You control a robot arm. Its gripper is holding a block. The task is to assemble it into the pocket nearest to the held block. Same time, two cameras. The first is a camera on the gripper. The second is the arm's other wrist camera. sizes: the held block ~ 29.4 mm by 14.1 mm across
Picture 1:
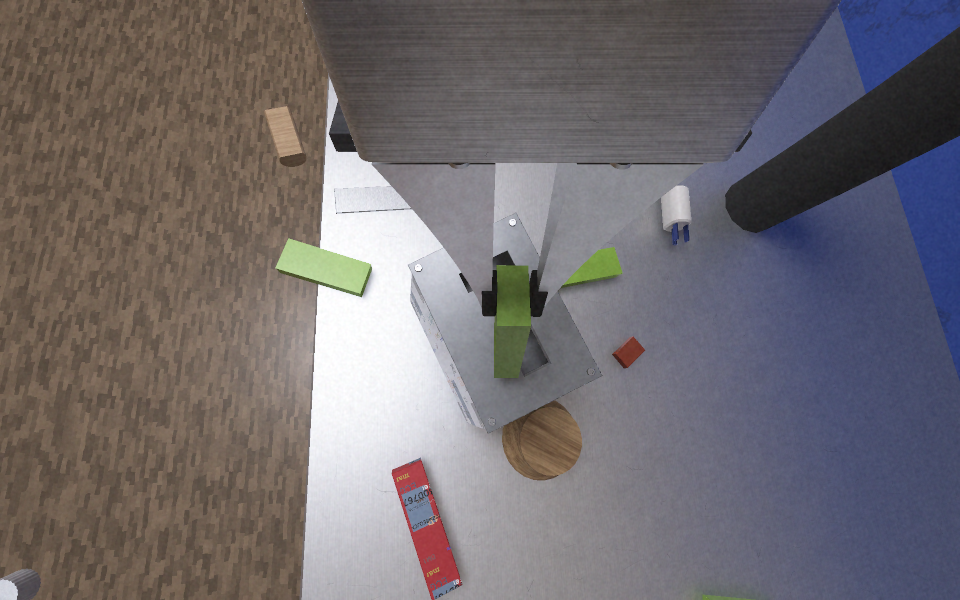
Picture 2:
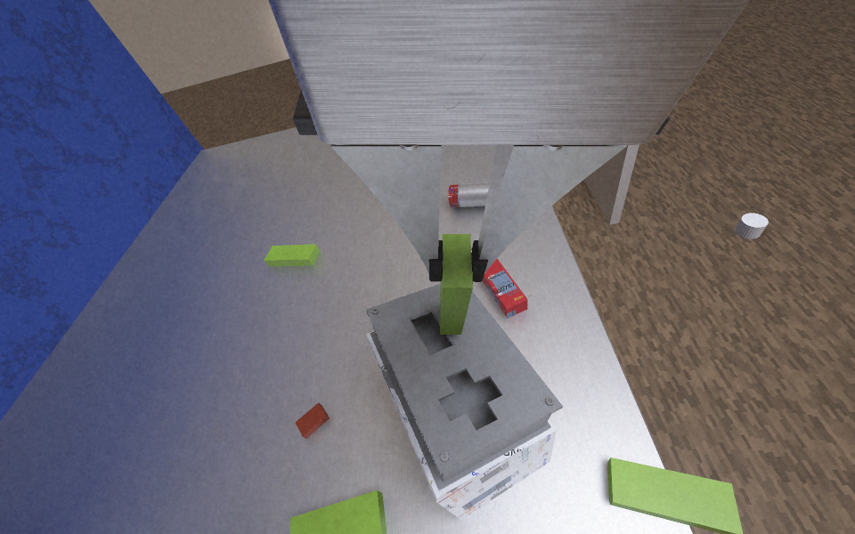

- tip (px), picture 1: (505, 354)
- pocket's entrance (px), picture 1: (525, 345)
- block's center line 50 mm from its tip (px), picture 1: (510, 319)
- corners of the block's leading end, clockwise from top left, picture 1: (493, 331), (516, 331), (518, 378), (493, 377)
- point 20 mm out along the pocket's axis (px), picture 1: (528, 344)
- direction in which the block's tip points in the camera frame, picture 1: [0.02, 0.46, 0.89]
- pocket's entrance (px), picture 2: (431, 330)
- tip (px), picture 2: (450, 313)
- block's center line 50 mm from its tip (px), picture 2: (454, 281)
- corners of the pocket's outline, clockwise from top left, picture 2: (410, 318), (431, 310), (452, 343), (430, 353)
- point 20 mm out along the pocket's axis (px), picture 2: (431, 312)
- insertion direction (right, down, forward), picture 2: [0.01, 0.73, 0.68]
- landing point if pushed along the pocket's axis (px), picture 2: (449, 324)
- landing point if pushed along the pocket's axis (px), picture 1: (504, 354)

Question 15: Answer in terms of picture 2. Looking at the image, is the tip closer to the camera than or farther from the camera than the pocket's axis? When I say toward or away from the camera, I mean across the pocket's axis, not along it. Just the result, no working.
farther

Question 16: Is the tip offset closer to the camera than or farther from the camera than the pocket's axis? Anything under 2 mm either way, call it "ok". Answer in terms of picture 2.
farther

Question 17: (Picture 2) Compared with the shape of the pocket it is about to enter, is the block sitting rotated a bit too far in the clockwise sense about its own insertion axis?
Yes

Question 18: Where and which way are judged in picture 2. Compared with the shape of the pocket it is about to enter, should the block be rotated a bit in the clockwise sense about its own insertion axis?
No

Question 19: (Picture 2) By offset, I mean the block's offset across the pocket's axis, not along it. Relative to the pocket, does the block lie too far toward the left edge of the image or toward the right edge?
It lies too far toward the right edge.

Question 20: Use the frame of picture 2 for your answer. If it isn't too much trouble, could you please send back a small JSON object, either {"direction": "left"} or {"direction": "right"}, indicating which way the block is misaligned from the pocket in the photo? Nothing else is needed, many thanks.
{"direction": "right"}

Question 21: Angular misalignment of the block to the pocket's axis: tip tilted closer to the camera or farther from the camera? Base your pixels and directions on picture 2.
farther

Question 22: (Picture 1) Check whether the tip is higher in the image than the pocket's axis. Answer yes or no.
no

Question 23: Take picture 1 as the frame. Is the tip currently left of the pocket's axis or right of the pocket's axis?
left

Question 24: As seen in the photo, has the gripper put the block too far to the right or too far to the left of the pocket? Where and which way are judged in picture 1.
It has put it too far to the left.
